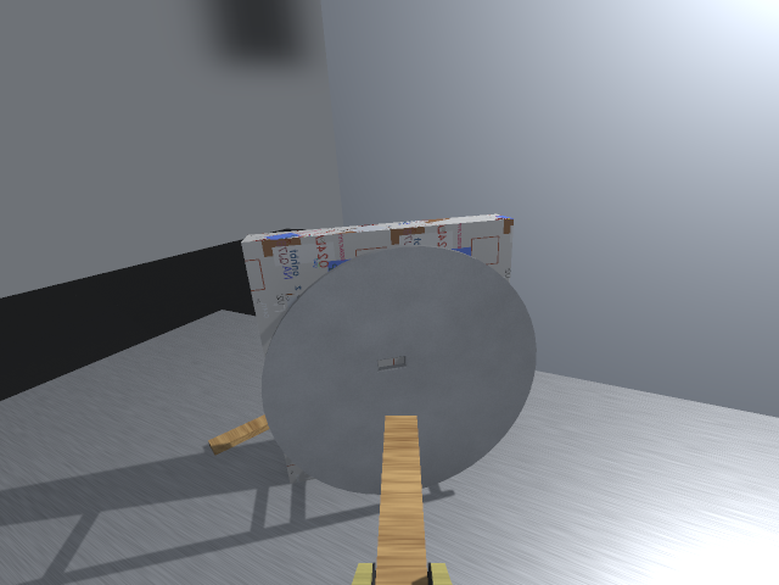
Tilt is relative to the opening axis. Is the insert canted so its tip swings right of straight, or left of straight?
Right
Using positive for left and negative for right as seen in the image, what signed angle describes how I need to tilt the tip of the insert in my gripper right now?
12.6°
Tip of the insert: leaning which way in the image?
Right
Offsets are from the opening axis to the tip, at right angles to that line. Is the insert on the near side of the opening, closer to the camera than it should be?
No
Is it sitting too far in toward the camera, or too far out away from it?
Too far out away from it
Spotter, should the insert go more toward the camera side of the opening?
Yes
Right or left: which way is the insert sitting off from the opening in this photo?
left
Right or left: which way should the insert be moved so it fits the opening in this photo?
right
